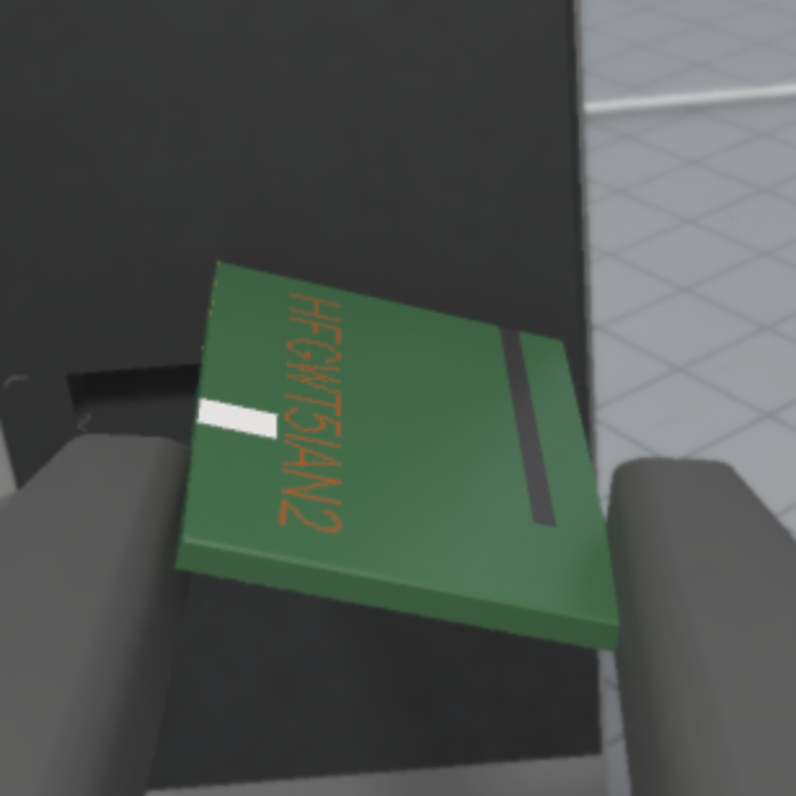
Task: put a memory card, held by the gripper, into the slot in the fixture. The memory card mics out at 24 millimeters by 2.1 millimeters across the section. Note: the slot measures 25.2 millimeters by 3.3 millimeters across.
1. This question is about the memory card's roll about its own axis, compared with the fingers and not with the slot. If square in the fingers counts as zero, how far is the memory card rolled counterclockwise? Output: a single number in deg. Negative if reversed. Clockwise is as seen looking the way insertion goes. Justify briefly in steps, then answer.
Across its leading end, its midline runs from (214, 274) to (557, 352)
Square in the fingers, that would run from (210, 311) to (565, 317)
So it's rolled about 13° clockwise
So: -13
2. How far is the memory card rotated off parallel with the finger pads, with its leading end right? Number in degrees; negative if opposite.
-3
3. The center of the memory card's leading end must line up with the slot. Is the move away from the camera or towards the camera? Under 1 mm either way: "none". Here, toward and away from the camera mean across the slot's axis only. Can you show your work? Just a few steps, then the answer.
Leading end at (389, 314), slot at (246, 380)
Gap along the axis ≈ 3.0 mm
Pushed straight in, it lands at (389, 294)
Its miss has a component of 97.6 px towards the camera
Scale that way ≈ 12.61 px/mm
Offset = 97.6 / 12.61 = 7.7 mm
So: away
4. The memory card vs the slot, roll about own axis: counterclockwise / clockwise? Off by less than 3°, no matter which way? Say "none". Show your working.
Across its leading end, its midline runs from (214, 274) to (557, 352)
Matched to the slot, that would run from (212, 331) to (565, 297)
So it's rolled about 20° clockwise
So: clockwise
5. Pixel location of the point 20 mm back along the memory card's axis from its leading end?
(399, 474)
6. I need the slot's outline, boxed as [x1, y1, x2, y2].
[65, 345, 424, 414]
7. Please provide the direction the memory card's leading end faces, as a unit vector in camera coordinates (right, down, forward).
[-0.07, -0.55, 0.83]
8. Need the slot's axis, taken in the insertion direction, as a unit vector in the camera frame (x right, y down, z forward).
[-0.04, -0.55, 0.83]
